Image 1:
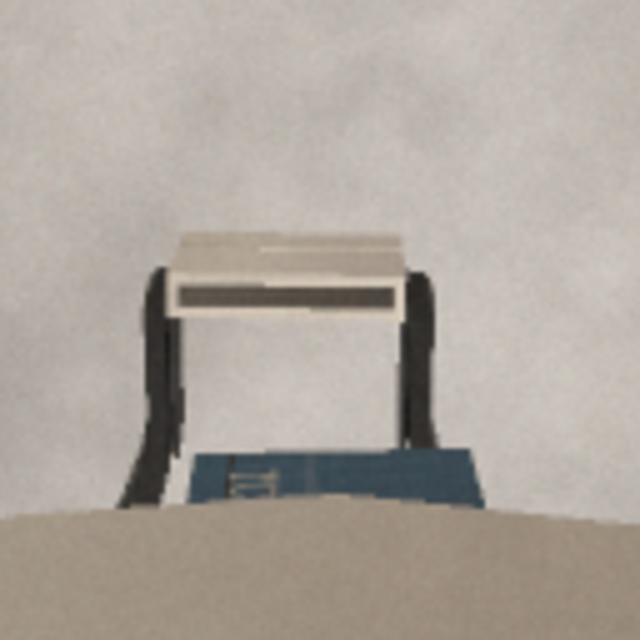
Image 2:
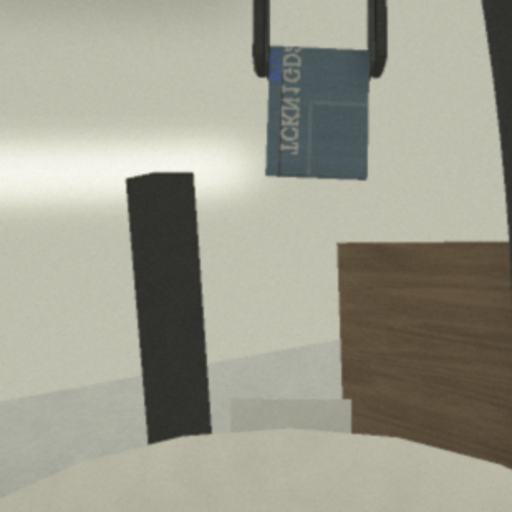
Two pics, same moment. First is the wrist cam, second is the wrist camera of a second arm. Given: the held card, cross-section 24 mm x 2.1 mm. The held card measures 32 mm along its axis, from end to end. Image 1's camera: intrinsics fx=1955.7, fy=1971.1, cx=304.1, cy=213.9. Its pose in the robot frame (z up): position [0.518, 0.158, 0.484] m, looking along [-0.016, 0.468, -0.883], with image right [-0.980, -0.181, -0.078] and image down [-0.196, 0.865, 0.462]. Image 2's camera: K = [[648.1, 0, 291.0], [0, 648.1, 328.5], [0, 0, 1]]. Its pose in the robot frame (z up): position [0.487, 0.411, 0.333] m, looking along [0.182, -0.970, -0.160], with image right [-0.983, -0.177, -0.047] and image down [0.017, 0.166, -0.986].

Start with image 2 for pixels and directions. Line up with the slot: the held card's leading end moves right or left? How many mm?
5.7 mm left
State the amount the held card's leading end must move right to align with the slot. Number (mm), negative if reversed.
-5.7
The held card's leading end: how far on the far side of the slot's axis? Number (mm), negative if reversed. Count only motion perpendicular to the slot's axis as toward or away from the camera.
-1.7
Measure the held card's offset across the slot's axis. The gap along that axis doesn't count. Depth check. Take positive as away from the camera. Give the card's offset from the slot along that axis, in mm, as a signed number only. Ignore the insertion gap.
-1.7
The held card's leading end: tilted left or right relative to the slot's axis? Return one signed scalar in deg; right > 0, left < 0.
-1
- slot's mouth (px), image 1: [286, 297]
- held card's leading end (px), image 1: [332, 461]
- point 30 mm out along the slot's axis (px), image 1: [276, 370]
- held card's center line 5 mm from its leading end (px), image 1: [333, 480]
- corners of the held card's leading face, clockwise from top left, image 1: [194, 453], [469, 447], [470, 470], [195, 476]
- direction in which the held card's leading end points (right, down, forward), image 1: [0.00, -0.20, 0.98]
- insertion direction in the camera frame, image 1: [0.02, -0.20, 0.98]
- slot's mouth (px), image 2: [290, 399]
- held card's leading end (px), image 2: [316, 177]
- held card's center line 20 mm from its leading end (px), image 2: [318, 96]
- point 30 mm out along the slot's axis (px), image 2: [291, 270]
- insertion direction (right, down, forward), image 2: [-0.01, 0.99, -0.12]
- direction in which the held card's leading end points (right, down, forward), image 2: [-0.03, 0.99, -0.12]
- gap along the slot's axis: 52.0 mm
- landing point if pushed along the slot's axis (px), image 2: [316, 399]
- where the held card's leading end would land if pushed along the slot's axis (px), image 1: [336, 313]
